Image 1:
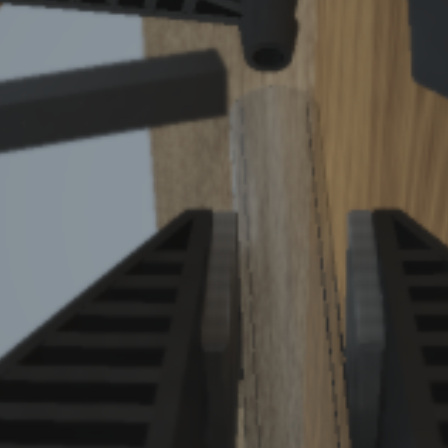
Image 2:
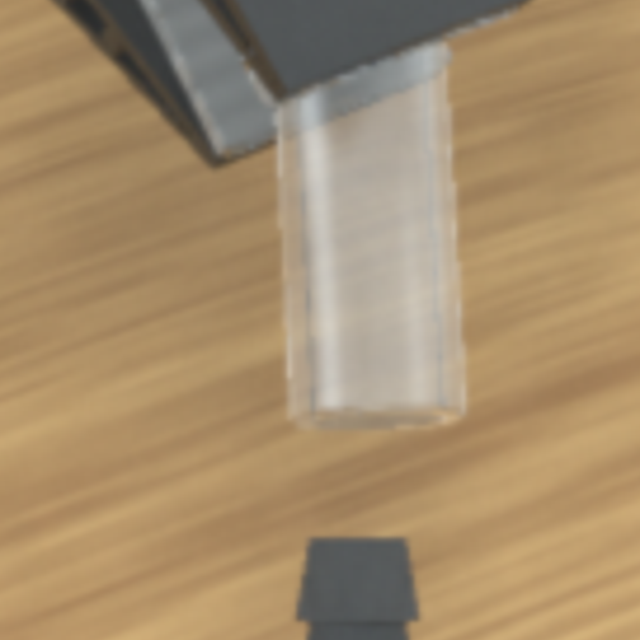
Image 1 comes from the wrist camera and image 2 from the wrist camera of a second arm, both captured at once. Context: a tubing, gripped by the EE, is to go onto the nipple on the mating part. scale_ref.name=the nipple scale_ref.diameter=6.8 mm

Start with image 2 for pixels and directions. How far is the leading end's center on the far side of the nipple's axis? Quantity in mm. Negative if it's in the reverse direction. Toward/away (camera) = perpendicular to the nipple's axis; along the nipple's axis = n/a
1

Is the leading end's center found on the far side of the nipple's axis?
Yes

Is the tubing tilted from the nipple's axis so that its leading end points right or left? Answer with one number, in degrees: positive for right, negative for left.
3

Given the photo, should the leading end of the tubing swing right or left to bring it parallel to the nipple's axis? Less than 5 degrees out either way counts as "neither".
neither

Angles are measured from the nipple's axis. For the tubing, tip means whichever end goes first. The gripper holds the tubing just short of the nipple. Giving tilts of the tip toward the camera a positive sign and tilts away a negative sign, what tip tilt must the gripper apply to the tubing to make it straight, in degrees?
-3°

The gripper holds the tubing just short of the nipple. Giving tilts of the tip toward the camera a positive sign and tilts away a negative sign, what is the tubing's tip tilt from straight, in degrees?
+3°
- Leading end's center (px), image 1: (274, 112)
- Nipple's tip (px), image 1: (268, 57)
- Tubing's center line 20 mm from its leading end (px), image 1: (286, 276)
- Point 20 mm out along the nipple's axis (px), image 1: (266, 216)
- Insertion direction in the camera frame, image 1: [-0.01, -0.86, 0.52]
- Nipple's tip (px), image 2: (357, 537)
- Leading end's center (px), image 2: (378, 421)
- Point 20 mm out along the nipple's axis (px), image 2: (357, 173)
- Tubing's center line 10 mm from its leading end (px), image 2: (369, 244)
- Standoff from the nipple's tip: 6 mm
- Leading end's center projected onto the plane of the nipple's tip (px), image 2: (378, 537)
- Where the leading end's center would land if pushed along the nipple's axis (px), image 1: (275, 65)

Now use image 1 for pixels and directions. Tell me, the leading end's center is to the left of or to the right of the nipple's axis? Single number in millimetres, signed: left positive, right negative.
-1

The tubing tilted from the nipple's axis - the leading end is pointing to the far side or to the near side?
Far side
